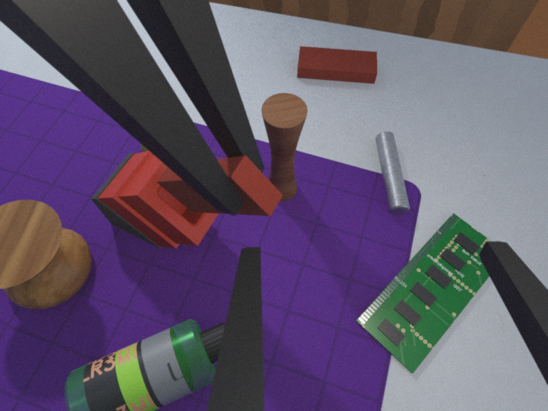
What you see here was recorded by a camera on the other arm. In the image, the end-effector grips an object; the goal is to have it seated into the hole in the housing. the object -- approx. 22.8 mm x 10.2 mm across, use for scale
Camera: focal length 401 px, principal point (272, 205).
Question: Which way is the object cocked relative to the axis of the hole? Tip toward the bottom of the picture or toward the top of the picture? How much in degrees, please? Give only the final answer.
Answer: up, 2 deg
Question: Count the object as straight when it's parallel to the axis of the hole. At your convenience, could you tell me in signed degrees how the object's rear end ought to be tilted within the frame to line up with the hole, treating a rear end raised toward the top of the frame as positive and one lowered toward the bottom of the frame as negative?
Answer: +2°
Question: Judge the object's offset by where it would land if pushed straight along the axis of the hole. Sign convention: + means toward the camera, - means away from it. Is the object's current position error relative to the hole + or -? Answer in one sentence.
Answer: The error is +.
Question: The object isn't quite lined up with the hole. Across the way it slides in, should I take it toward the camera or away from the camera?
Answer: away
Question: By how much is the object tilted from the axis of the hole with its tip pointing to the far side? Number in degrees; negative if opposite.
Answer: 1
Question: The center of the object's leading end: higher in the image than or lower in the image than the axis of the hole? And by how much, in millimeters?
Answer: higher, 5.0 mm
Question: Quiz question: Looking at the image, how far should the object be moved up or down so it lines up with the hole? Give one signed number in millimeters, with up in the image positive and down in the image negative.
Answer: -5.0 mm
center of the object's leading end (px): (181, 189)
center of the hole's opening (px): (184, 199)
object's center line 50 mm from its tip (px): (246, 187)
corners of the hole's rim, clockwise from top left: (173, 171), (209, 205), (195, 226), (157, 193)
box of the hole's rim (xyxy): [157, 171, 209, 226]
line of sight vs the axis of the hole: 30 deg
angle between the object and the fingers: 69 deg
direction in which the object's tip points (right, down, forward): [-0.66, -0.01, 0.75]
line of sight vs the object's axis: 29 deg
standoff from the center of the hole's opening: 6.6 mm
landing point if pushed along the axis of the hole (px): (173, 189)
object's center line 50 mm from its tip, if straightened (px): (249, 183)
